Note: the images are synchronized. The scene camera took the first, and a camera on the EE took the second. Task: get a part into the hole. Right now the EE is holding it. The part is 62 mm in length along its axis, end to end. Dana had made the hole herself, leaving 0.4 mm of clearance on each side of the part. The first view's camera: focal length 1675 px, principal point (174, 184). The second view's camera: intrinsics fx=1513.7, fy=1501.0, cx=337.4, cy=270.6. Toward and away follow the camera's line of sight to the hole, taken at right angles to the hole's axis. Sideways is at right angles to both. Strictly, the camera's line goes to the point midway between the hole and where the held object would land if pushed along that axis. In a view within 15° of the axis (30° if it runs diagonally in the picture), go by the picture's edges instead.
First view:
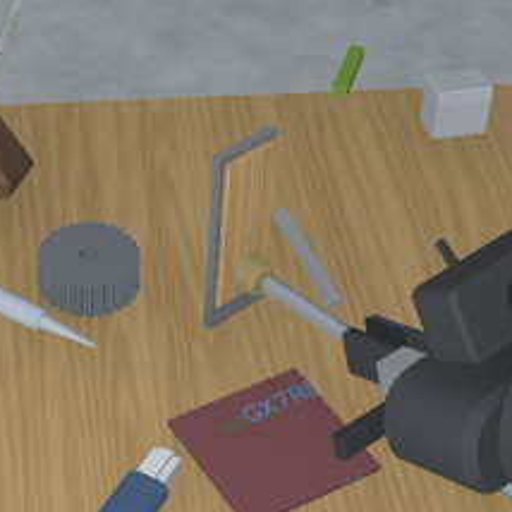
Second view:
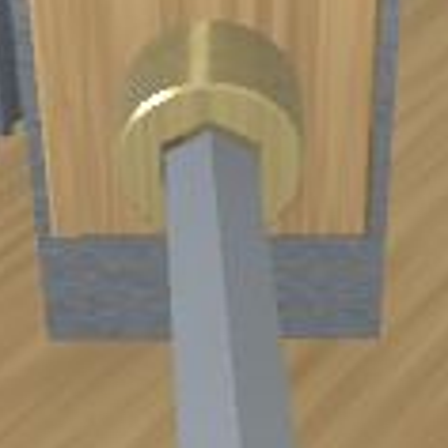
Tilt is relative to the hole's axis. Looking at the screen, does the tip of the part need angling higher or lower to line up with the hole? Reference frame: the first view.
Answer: Higher

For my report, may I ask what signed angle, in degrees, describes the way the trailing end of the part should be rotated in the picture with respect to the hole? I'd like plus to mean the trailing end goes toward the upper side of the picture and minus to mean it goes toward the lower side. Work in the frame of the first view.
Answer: -3.0°

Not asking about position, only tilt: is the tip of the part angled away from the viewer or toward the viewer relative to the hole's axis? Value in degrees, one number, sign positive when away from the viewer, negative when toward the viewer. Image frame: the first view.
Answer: -2.3
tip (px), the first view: (266, 282)
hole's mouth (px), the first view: (263, 281)
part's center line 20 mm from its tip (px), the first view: (302, 306)
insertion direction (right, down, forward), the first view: [-0.66, -0.49, 0.56]
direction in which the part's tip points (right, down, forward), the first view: [-0.71, -0.46, 0.53]
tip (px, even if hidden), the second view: (209, 171)
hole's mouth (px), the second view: (210, 167)
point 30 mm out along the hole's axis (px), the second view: (203, 434)
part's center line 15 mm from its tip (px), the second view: (220, 291)
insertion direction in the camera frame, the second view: [-0.05, -0.60, 0.80]
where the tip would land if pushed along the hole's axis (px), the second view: (210, 159)
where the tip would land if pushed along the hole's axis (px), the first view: (263, 280)
